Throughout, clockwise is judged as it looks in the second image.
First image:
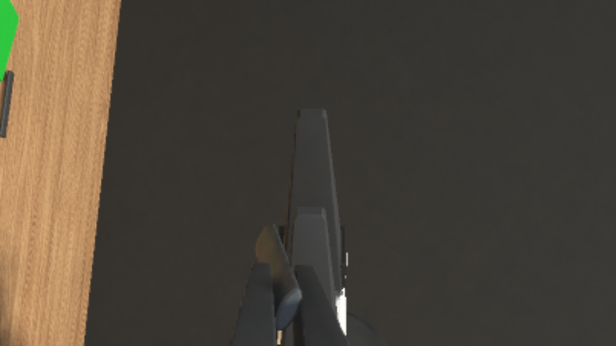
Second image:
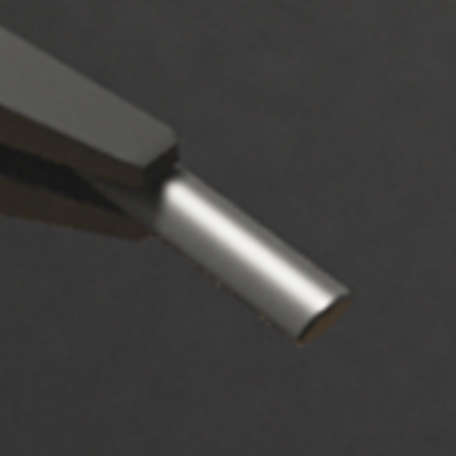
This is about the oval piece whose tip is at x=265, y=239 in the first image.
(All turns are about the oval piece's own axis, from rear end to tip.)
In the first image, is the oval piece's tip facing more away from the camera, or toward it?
away

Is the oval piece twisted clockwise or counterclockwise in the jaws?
counterclockwise
